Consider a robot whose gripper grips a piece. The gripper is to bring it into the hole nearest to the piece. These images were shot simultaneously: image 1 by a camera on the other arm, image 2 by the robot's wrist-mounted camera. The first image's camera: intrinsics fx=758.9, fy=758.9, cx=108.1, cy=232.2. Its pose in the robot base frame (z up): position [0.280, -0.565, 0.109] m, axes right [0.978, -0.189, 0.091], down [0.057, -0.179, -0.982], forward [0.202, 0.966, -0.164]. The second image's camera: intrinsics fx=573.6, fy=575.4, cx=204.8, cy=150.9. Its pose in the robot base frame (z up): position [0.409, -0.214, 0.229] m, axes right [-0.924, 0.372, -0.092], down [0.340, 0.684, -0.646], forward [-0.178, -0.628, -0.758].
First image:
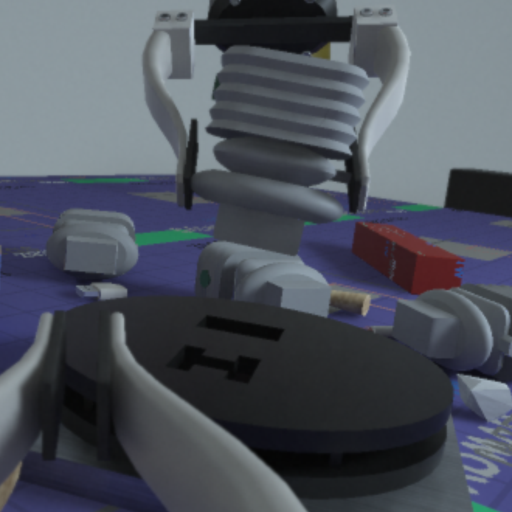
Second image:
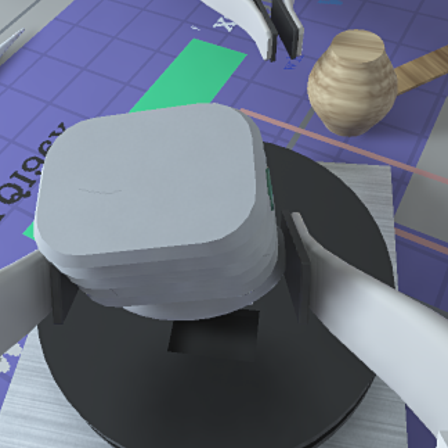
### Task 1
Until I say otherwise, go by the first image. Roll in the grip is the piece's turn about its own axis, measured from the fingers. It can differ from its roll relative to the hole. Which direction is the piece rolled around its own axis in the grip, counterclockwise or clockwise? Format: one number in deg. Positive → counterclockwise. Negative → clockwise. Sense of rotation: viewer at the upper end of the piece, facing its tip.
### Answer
1.4
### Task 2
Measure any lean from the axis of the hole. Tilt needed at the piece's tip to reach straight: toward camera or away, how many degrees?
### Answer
Away, 7.6°
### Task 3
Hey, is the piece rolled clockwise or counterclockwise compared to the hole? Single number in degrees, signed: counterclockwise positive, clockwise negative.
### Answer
9.3
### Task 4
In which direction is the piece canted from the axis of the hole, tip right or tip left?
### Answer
Left
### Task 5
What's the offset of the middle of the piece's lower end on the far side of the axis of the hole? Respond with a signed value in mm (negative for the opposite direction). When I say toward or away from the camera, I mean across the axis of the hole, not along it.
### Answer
-2.7
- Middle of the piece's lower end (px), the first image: (253, 246)
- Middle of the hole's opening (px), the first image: (240, 327)
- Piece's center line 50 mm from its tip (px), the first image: (283, 115)
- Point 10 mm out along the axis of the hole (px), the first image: (244, 302)
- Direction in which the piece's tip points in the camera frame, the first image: [-0.21, 0.98, 0.05]
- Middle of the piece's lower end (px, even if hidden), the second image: (203, 281)
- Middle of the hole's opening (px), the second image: (214, 330)
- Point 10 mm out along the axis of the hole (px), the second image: (211, 319)
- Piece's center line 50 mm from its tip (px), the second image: (165, 212)
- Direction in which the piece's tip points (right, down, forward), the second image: [0.19, 0.53, 0.83]
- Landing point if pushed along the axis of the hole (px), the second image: (211, 323)
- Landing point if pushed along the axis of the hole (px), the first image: (243, 329)
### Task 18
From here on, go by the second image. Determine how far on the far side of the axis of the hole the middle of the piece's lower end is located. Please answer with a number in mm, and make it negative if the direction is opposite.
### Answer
2.8
